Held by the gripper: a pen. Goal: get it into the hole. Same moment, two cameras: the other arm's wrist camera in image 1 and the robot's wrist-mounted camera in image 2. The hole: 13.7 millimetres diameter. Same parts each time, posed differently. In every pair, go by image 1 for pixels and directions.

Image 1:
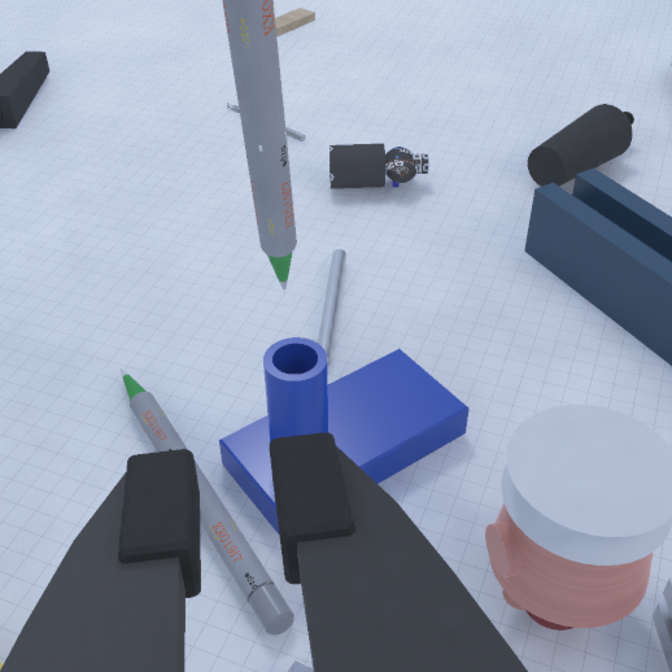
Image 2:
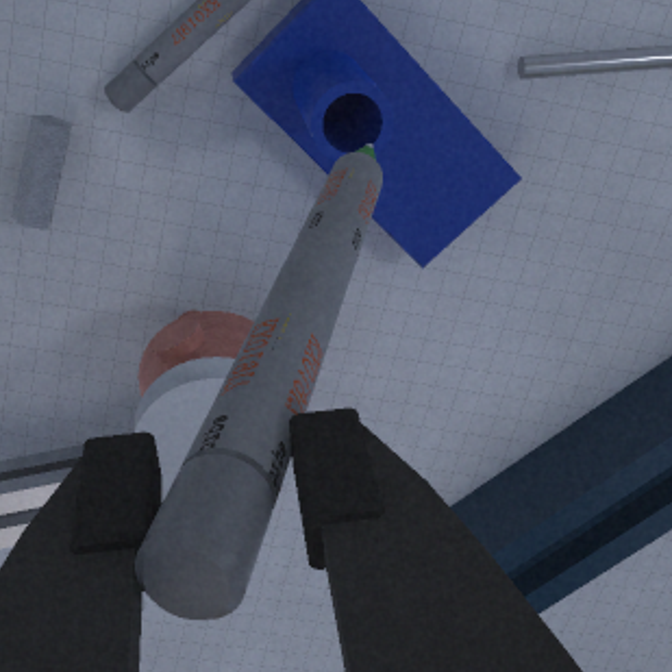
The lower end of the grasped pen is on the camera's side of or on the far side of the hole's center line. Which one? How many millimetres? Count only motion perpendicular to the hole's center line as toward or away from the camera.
Camera's side, 0.2 mm
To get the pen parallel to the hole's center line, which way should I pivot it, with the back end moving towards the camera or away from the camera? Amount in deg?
Away, 16.4°
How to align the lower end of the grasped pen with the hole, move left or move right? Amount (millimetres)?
Right, 2.0 mm
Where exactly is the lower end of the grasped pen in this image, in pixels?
[284, 288]

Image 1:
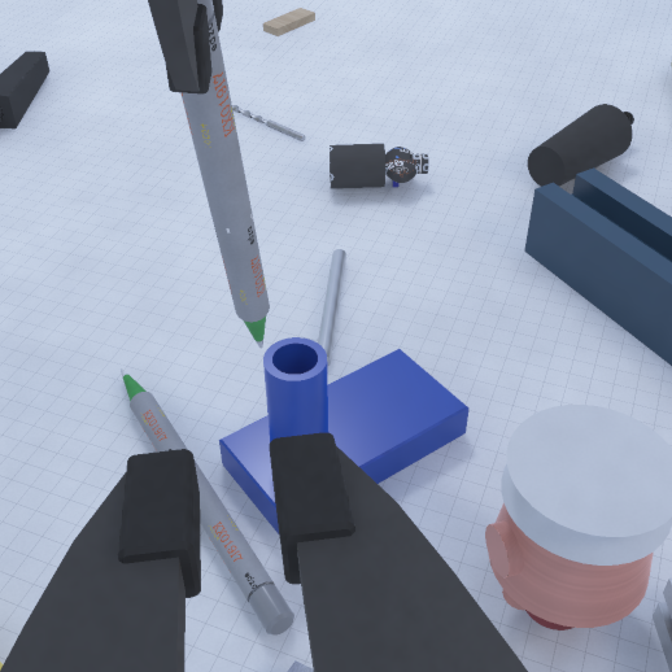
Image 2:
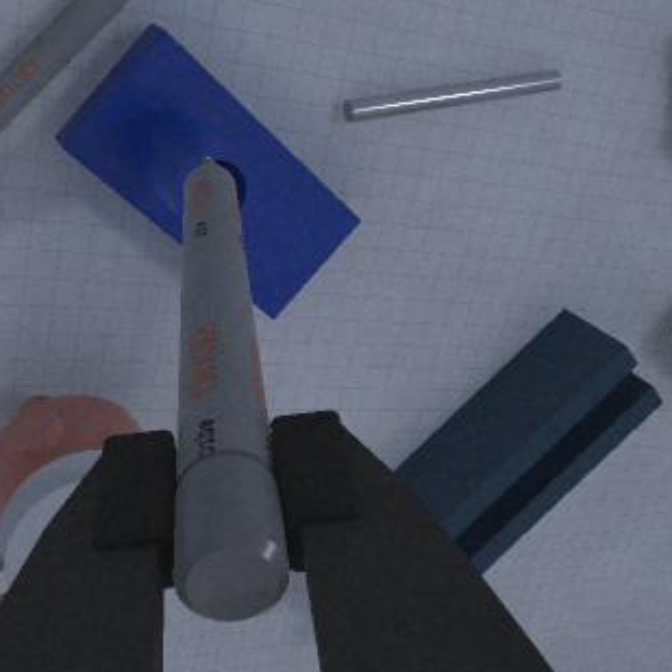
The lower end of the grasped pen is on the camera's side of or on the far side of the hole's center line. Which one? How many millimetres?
Camera's side, 1.1 mm
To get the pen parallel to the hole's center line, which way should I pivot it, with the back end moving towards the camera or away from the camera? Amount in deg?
Away, 16.2°
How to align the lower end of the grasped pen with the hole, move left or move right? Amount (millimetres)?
Right, 9.8 mm
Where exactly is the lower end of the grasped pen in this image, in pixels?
[261, 347]
